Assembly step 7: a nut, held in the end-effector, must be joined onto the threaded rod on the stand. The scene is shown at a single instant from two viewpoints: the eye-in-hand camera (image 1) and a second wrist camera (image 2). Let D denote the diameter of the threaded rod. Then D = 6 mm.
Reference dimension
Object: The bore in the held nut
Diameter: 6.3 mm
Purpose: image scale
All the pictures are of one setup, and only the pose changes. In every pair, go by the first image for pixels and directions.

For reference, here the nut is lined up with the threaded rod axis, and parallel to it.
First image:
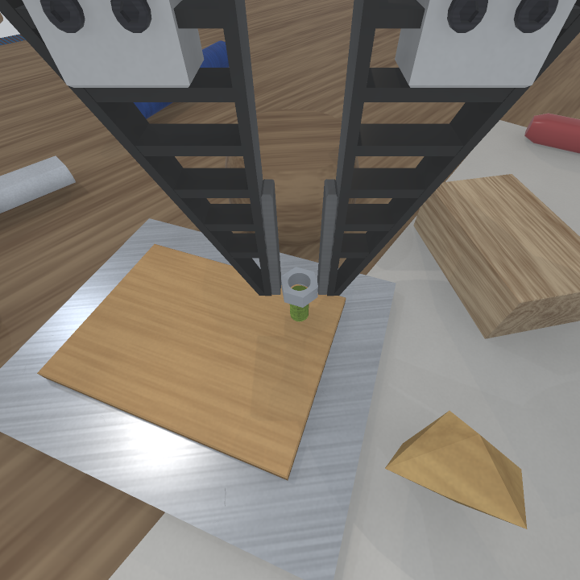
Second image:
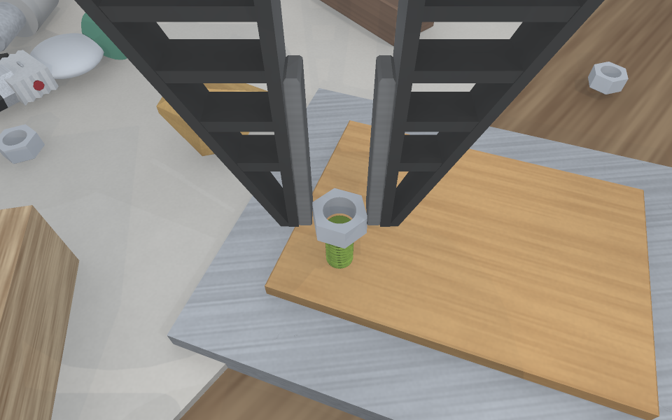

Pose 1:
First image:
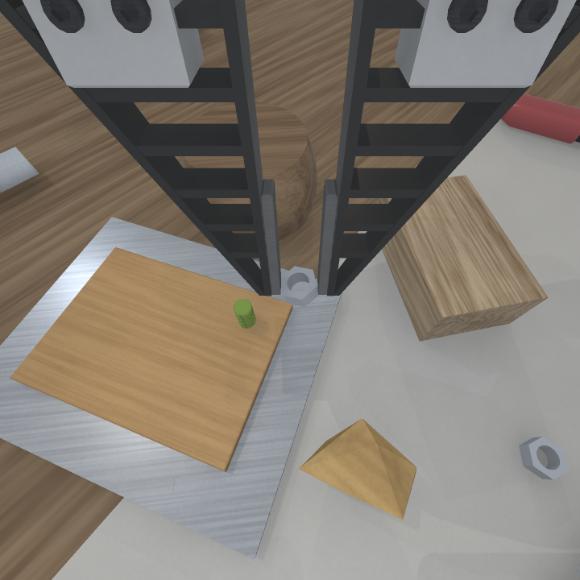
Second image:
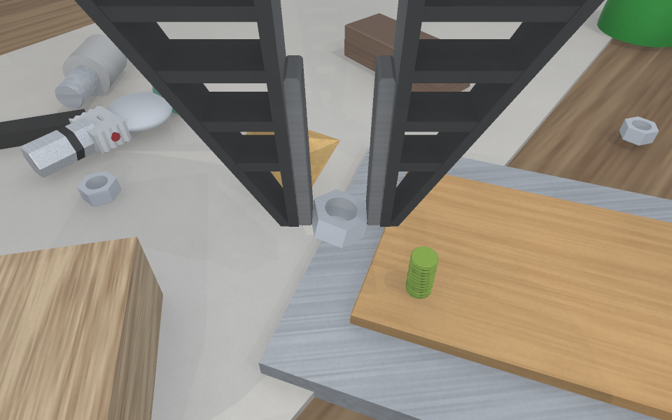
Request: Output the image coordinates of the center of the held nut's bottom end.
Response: (301, 290)
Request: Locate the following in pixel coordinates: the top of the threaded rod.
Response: (242, 306)
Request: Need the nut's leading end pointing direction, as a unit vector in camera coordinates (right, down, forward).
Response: [0.19, 0.48, 0.85]

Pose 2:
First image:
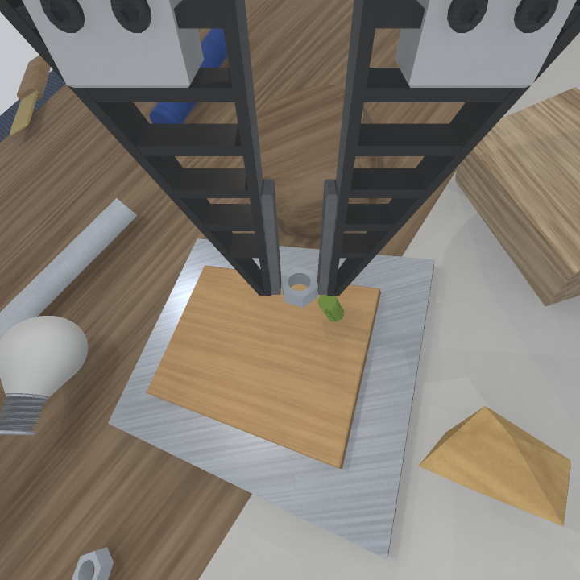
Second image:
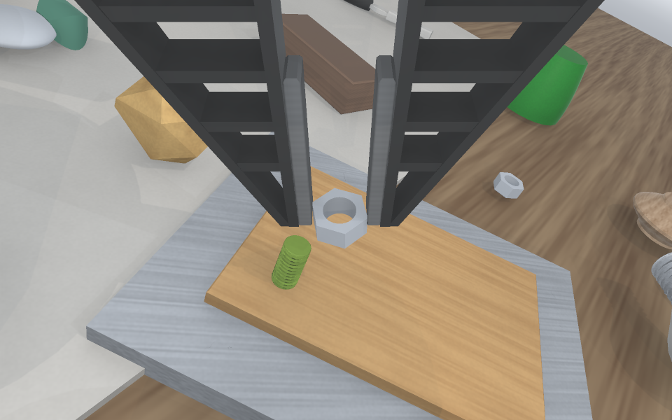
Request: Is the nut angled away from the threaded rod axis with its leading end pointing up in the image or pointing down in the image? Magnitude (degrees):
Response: down, 10°
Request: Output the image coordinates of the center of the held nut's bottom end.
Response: (299, 292)
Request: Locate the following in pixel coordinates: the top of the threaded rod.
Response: (327, 300)
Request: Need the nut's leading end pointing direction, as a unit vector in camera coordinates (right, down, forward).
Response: [0.00, 0.62, 0.79]

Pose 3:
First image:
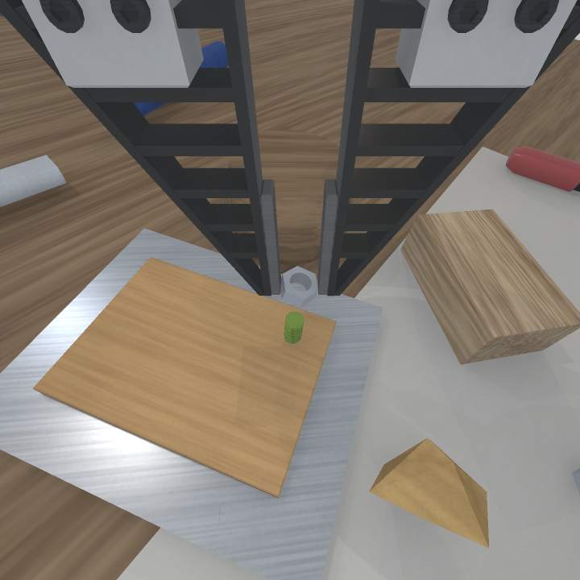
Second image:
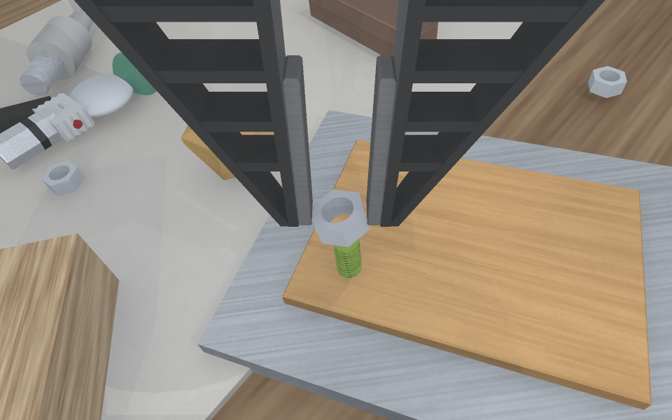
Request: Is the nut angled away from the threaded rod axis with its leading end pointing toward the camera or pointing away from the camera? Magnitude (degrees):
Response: away, 1°
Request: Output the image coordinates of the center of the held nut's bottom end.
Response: (296, 291)
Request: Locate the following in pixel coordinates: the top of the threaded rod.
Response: (294, 319)
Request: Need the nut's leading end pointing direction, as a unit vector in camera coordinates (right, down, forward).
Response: [-0.24, 0.55, 0.80]
